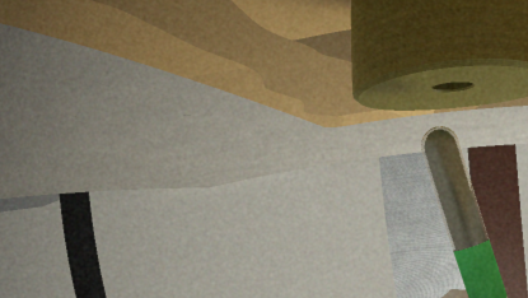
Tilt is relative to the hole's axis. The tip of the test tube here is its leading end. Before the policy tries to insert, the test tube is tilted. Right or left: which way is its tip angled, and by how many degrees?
Left, 12 degrees

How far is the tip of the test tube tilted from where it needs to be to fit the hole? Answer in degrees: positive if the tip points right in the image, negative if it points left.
-12°

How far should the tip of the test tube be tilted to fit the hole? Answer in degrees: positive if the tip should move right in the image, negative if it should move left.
+12°

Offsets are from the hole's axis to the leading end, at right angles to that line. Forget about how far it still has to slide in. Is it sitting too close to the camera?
No

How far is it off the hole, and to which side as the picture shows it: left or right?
5.4 mm to the left

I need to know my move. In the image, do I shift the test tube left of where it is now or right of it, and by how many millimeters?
Right of it, 5.4 mm
